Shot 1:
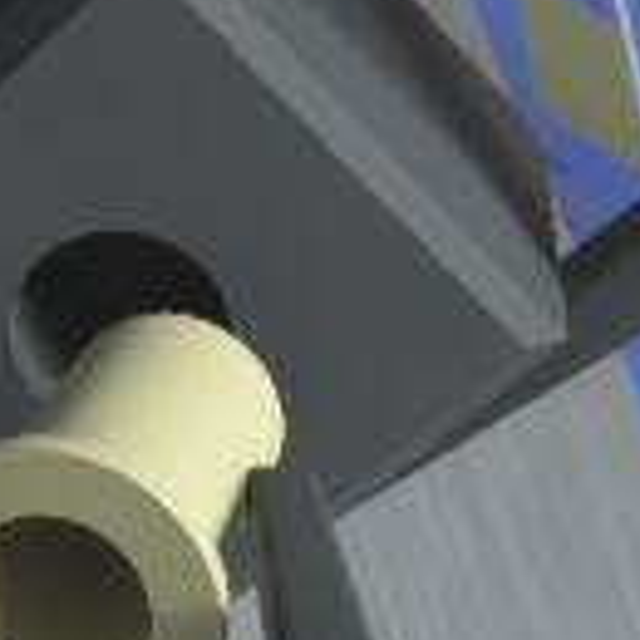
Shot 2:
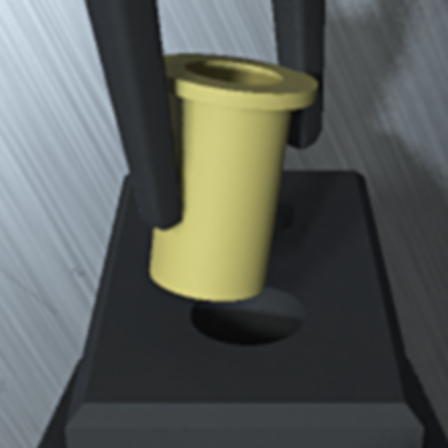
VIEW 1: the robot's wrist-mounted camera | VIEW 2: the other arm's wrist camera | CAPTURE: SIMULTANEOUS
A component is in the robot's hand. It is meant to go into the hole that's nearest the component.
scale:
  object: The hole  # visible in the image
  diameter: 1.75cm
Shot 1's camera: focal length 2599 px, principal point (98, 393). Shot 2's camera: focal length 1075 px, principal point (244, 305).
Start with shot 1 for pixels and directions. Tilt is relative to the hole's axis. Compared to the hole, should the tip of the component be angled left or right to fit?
Left.

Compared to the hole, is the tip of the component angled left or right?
Right.

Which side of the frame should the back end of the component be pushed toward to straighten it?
Right

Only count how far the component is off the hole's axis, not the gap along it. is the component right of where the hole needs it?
yes

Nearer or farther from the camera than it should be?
farther

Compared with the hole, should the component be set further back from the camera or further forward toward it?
Further forward
